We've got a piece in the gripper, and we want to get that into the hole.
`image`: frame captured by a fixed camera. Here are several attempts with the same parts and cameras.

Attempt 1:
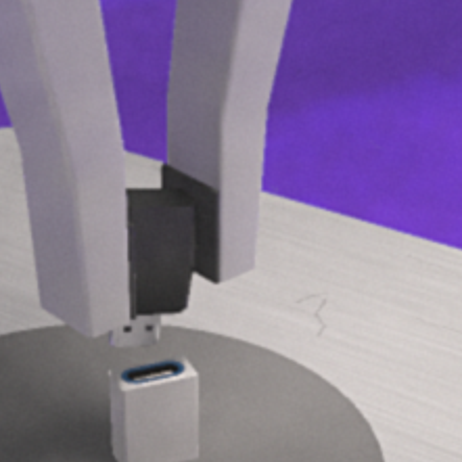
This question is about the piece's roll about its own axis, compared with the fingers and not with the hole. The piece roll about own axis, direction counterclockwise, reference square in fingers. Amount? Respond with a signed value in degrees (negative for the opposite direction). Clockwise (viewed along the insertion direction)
-19

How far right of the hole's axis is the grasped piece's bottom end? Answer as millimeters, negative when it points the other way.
-3.1

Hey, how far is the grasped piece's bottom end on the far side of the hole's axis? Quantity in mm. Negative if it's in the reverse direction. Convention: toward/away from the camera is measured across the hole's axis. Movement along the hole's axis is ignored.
-1.5

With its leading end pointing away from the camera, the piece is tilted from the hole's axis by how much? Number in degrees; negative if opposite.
-3
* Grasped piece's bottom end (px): (133, 343)
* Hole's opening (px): (153, 372)

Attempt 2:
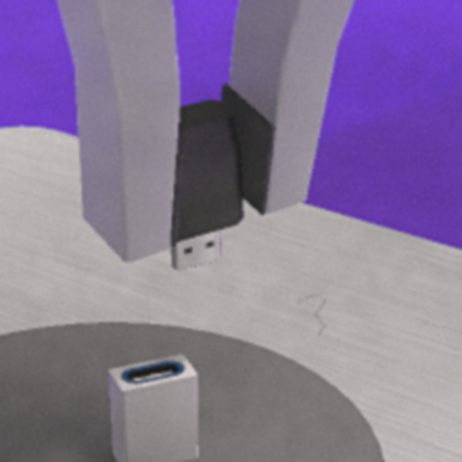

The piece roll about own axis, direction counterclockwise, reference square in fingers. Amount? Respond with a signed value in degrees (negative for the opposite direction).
-10

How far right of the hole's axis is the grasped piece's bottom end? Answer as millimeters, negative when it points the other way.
7.3

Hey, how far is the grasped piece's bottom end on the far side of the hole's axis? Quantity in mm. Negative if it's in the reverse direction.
0.2

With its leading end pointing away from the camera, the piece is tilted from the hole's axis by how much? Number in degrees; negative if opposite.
5
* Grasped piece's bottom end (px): (197, 261)
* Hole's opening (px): (153, 372)

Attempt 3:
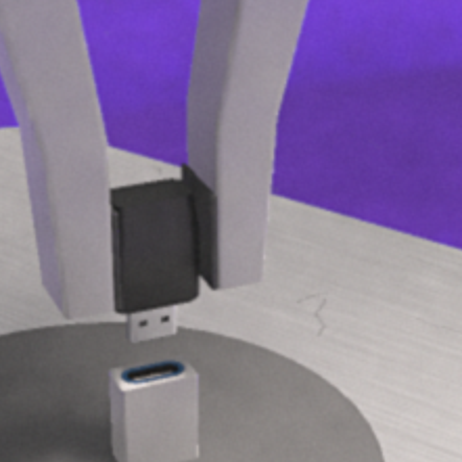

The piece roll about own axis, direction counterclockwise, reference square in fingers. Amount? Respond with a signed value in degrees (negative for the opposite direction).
0

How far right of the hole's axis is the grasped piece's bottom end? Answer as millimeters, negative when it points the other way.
0.0

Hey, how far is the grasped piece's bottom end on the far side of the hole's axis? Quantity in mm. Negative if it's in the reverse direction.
0.0

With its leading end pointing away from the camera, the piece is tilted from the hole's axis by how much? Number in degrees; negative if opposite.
0
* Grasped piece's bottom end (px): (152, 335)
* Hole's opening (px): (153, 372)

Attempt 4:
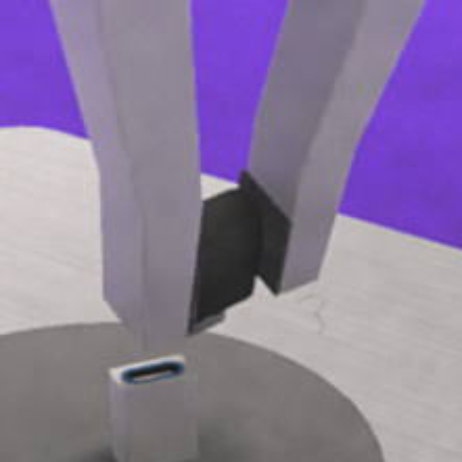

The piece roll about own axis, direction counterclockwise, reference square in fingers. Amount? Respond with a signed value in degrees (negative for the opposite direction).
2

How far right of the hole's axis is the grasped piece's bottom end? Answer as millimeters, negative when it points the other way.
8.1

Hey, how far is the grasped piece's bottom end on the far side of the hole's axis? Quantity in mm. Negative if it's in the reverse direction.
1.9

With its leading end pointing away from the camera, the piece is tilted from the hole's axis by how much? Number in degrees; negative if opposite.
19
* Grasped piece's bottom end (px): (202, 325)
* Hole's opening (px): (153, 372)

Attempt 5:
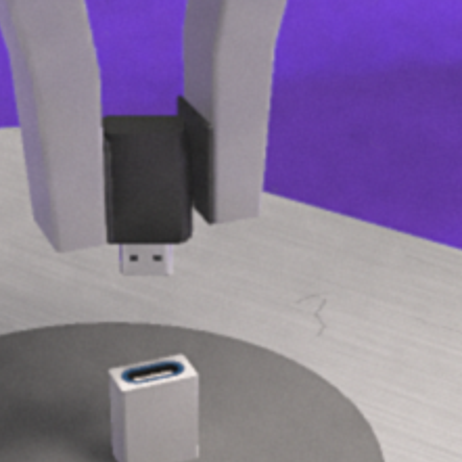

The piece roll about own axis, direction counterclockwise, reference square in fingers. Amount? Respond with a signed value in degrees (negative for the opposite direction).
-23

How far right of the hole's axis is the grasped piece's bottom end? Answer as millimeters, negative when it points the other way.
-0.6

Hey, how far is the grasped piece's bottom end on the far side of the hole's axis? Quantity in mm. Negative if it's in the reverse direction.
1.5

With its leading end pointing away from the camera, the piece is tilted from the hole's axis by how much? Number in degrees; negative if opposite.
0
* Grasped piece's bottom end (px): (146, 273)
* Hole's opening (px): (153, 372)
